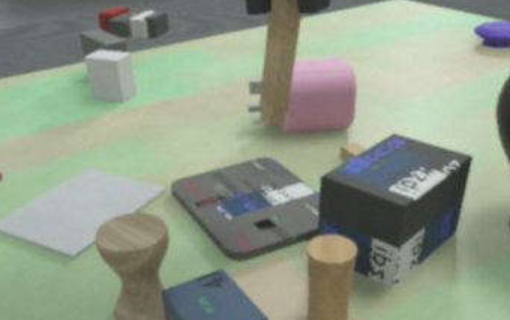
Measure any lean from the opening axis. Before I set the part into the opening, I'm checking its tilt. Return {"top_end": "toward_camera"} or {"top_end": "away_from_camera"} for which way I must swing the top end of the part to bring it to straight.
{"top_end": "away_from_camera"}
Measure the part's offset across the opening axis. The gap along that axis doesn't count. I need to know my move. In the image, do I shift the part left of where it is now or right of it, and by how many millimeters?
Left of it, 3.7 mm
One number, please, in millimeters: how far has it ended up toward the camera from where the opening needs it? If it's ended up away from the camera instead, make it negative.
-5.3 mm
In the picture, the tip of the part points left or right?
left
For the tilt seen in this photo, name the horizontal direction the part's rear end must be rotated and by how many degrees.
Left, 7.0°
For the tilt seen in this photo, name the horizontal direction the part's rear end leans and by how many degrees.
Right, 7.0°
